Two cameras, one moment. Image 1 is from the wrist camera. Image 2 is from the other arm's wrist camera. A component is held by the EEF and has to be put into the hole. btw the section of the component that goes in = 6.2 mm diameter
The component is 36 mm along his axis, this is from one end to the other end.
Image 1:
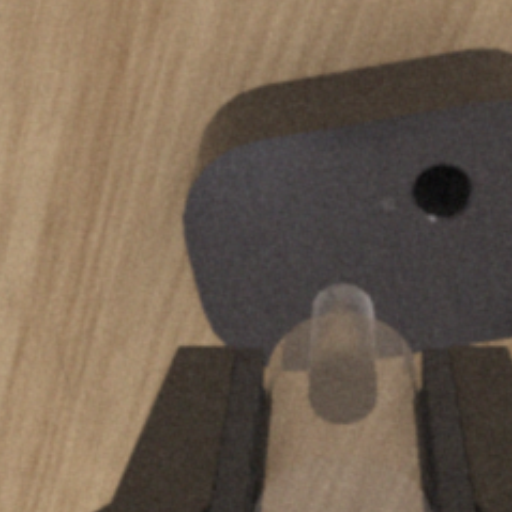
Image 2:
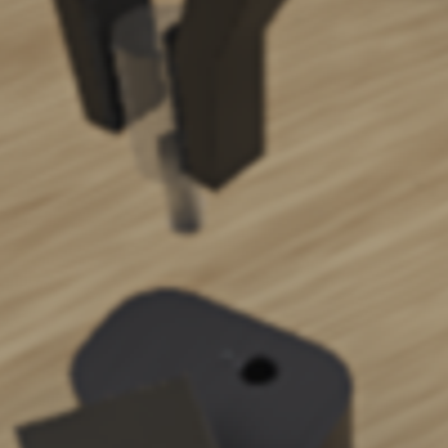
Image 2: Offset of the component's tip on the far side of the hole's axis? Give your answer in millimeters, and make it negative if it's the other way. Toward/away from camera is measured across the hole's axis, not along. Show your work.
Image 2: tip at (187, 224), hole at (258, 369)
Image 1: tip at (342, 309), hole at (442, 192)
Let g be the gap along the axis, d the offset away from image 2's camera, and s the offset to the right in image 2
s ≈ -8.8 mm
In image 2 it looks 25.3 mm out along the axis: 0.66 g + 0.75 d + 0.02 s = 25.3
In image 1 it looks 9.4 mm out along the axis: 0.42 g - 0.75 d - 0.52 s = 9.4
Solving: g = 28.1 mm, d = 9.3 mm
=> 9.3
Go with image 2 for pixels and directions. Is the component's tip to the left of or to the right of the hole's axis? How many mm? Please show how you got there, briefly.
Tip at (187, 224), hole at (258, 369)
Gap along the axis ≈ 28.1 mm
Pushed straight in, it lands at (206, 338)
Its miss has a component of 47.5 px left
Scale that way ≈ 5.42 px/mm
Offset = 47.5 / 5.42 = 8.8 mm
=> Left, 8.8 mm
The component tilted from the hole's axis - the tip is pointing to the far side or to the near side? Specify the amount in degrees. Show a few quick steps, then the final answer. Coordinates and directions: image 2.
Tip at (187, 224)
30 mm back along its center line: (164, 65)
If it were straight, that would be at (162, 69)
The difference has a component of 4.6 px to the far side
At about 4.27 px/mm, that's 4.6 / 4.27 = 1.1 mm
Its back end leans asin(1.1 / 30) = 2° that way, so its tip points to the near side
=> Near side, 2 deg
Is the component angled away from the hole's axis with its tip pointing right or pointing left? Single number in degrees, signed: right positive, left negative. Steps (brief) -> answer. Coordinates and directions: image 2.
Tip at (187, 224)
30 mm back along its center line: (164, 65)
If it were straight, that would be at (162, 69)
The difference has a component of 3.1 px right
At about 6.75 px/mm, that's 3.1 / 6.75 = 0.5 mm
Its back end leans asin(0.5 / 30) = 1° that way, so its tip points left
=> -1
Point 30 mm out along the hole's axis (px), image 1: (469, 314)
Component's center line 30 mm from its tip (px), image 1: (342, 486)
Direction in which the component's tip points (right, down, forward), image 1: [0.00, -0.43, 0.91]
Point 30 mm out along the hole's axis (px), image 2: (244, 247)
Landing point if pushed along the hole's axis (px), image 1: (338, 196)
